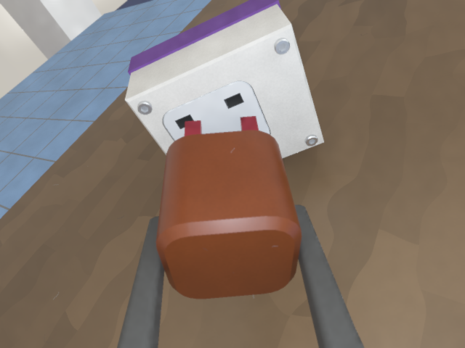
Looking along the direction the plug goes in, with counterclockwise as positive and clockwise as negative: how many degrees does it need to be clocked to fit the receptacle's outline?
19°

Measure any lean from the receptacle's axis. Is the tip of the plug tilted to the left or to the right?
The tip is tilted to the right.

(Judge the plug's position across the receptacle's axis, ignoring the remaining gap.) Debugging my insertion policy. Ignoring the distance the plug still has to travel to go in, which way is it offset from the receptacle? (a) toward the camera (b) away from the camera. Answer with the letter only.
b

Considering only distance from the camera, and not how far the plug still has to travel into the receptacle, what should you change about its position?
Move it closer to the camera

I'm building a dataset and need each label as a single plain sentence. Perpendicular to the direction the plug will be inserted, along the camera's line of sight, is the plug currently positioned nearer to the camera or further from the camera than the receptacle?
It is positioned further from the camera.

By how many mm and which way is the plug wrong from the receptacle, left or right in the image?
0.8 mm right

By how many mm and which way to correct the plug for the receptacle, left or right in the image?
0.8 mm left
